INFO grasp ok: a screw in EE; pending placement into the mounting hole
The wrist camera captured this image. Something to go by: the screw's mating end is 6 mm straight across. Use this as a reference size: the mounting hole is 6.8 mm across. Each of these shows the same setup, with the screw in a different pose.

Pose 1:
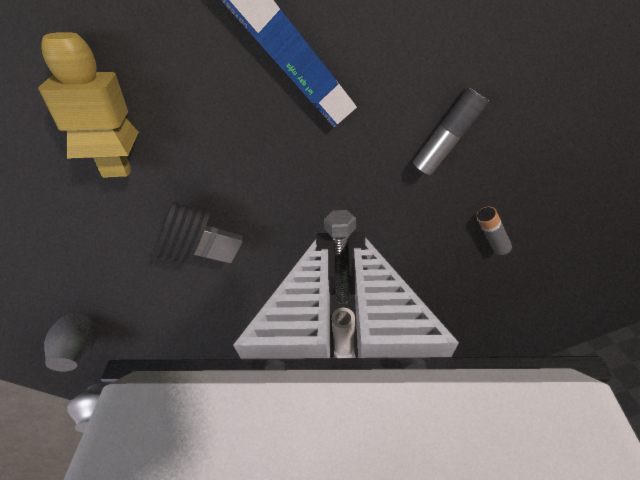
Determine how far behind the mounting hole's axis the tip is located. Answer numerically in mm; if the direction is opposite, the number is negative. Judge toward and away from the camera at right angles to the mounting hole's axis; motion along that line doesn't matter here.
3.9
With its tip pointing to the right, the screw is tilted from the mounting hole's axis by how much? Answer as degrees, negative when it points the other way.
0.6
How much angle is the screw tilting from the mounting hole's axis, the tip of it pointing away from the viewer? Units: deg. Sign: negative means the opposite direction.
-8.4

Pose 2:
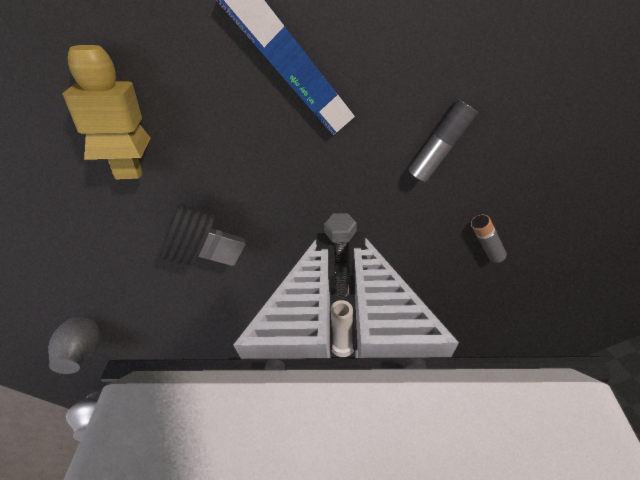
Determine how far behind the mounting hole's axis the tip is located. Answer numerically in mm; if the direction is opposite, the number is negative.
1.1
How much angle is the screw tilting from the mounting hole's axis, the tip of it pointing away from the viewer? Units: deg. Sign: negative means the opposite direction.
3.5

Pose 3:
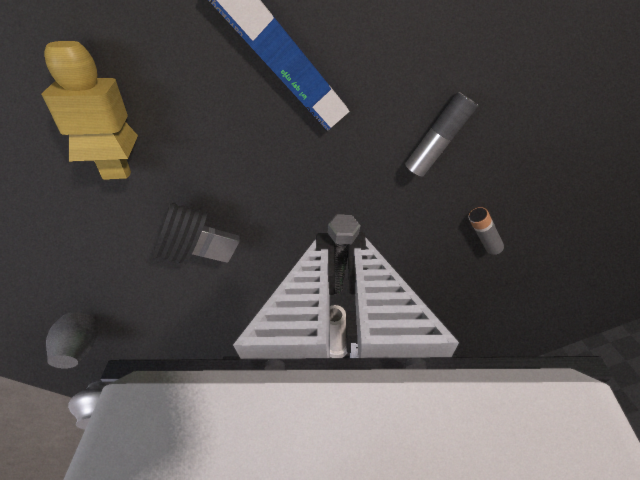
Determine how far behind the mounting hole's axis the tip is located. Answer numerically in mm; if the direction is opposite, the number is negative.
5.5
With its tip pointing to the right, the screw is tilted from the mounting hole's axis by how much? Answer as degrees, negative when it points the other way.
-5.8
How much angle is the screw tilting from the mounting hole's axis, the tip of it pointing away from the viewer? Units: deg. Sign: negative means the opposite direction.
3.2

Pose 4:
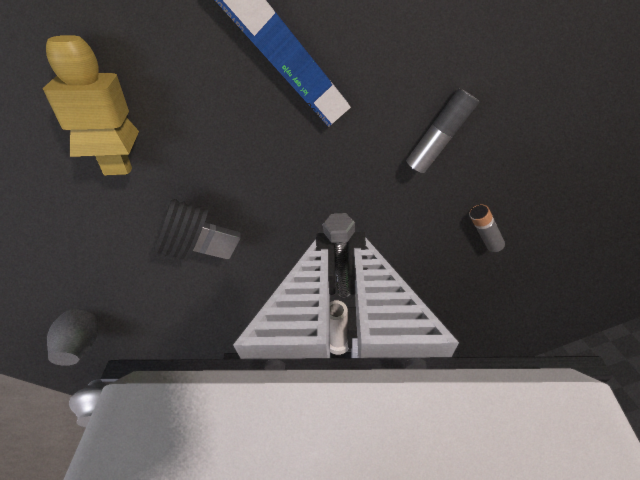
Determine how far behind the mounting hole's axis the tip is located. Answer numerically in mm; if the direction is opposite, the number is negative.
2.5
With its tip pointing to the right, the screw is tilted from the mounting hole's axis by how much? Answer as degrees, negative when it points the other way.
2.0
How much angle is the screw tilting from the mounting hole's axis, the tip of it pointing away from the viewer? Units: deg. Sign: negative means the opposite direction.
-0.1

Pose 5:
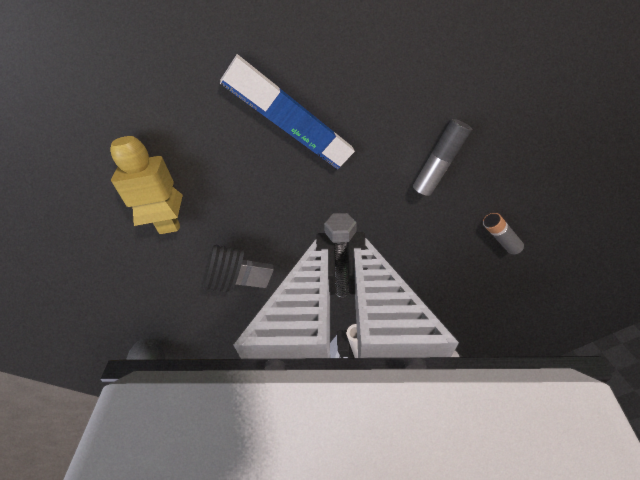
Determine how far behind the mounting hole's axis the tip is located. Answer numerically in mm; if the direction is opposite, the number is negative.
-3.2
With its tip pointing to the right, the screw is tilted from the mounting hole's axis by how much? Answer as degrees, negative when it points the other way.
-8.5

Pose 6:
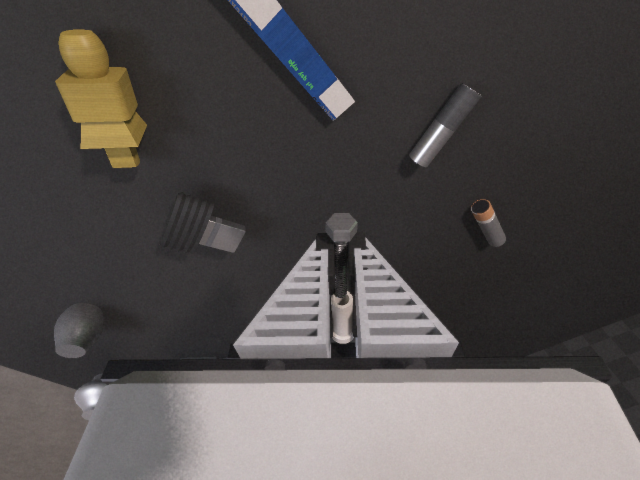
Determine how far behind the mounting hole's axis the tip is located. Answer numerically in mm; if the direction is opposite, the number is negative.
-3.3
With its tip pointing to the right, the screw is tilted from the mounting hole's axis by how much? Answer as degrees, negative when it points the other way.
-1.8
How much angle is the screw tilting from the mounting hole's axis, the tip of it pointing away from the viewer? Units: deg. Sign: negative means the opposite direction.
-1.0

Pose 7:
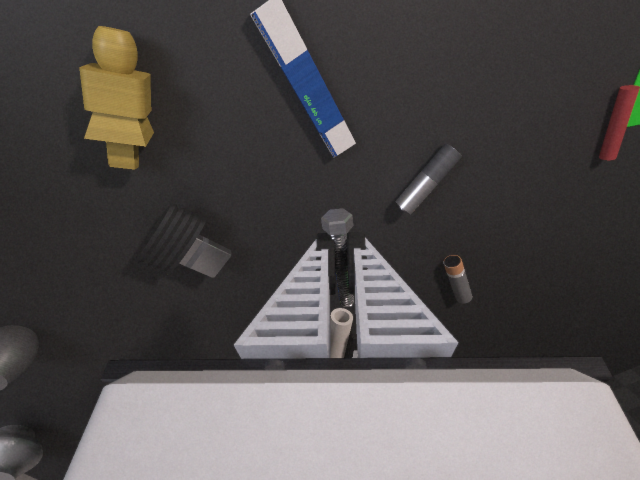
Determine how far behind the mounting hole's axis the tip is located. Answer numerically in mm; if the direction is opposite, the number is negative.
-3.3
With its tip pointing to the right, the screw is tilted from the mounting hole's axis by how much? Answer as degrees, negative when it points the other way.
13.1

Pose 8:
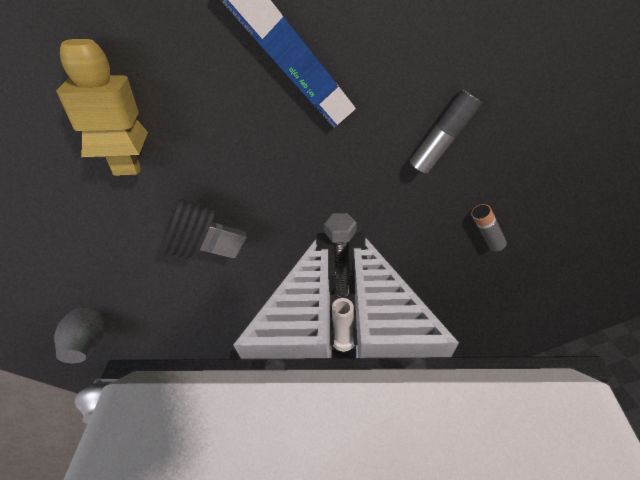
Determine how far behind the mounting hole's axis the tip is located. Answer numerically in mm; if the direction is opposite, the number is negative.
0.0
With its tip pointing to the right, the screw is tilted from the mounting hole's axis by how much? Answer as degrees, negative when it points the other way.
0.0
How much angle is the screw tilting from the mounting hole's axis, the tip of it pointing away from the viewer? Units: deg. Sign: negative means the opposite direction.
0.0
